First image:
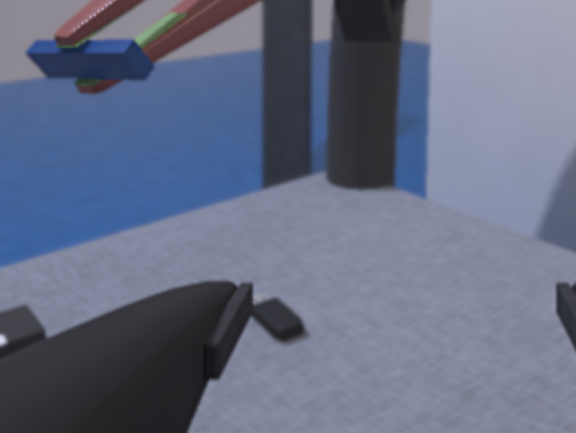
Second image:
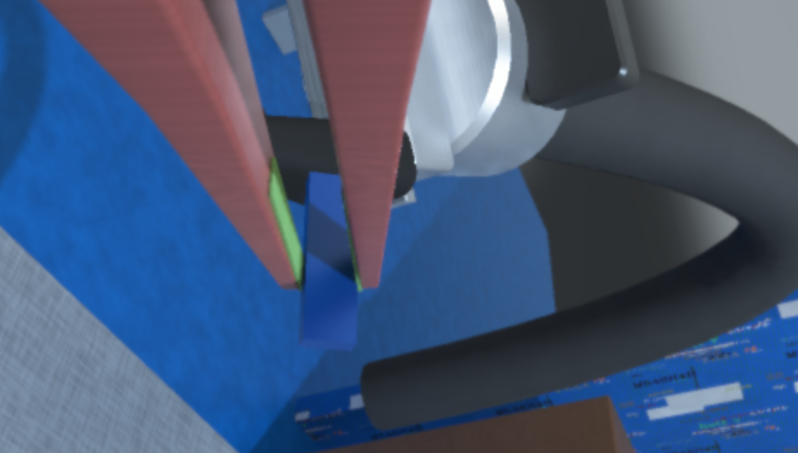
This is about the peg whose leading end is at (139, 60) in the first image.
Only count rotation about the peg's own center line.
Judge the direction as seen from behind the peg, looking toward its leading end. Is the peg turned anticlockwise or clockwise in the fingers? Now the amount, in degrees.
clockwise, 17°
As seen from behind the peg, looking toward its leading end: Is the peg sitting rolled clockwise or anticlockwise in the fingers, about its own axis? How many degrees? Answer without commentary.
clockwise, 17°
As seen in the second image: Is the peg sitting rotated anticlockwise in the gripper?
no
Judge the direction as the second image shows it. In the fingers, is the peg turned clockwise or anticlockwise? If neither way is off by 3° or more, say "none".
clockwise
